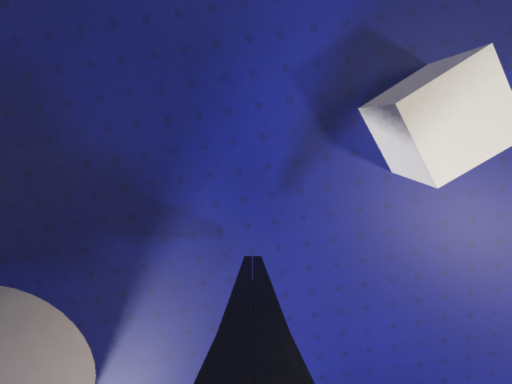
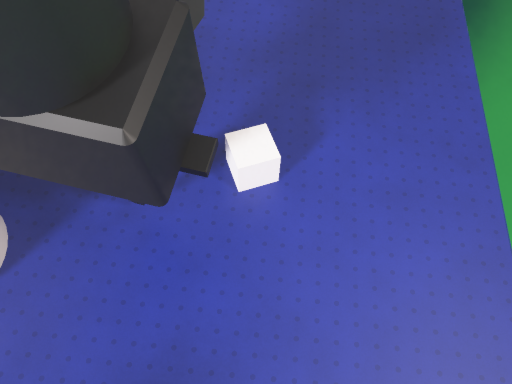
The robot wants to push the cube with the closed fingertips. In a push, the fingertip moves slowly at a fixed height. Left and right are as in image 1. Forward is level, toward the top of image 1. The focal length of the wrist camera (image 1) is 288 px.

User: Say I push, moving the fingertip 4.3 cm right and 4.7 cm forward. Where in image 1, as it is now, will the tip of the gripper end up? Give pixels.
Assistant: (395, 116)

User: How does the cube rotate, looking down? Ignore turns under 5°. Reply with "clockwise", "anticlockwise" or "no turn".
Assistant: clockwise
